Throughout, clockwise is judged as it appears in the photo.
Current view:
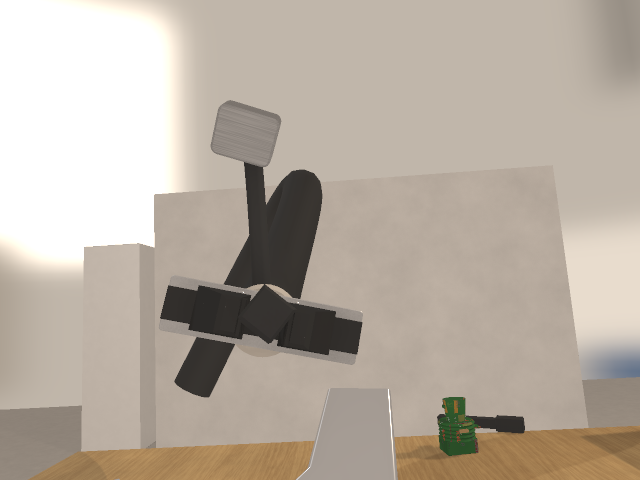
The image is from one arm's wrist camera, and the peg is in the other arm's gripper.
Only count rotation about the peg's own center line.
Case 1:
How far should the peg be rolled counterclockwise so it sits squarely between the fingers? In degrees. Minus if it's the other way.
27
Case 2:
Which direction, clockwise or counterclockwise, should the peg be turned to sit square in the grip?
counterclockwise
